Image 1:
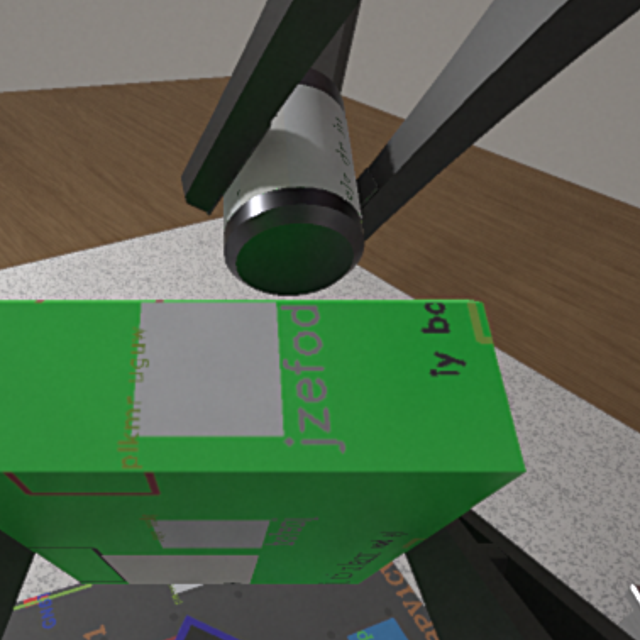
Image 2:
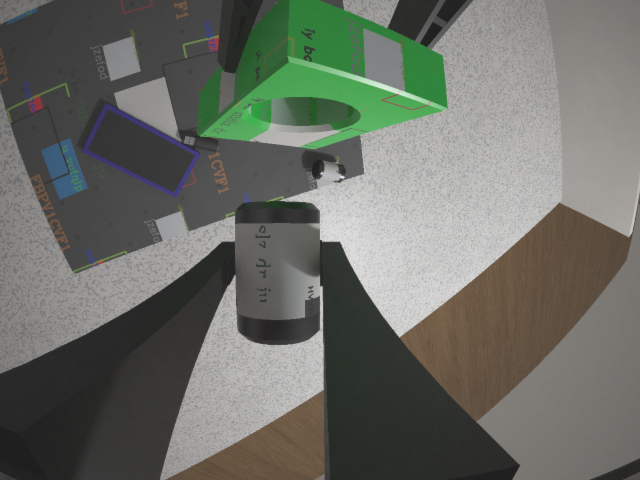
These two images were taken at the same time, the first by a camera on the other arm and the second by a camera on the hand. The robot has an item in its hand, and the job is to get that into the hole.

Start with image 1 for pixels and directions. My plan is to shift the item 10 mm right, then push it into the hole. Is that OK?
No. That move goes the wrong way. Move the item 10 mm left. Then push it straight in.
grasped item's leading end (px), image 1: (294, 263)
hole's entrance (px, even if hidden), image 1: (240, 421)
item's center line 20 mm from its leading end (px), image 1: (287, 176)
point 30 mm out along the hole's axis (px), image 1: (237, 262)
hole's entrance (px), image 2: (301, 117)
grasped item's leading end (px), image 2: (277, 203)
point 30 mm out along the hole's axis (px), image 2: (300, 213)
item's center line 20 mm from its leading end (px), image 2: (277, 274)
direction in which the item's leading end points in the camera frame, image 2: [0.00, -1.00, -0.03]
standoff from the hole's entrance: 28 mm
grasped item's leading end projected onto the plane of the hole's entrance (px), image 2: (278, 110)
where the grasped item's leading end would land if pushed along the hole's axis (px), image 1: (305, 413)
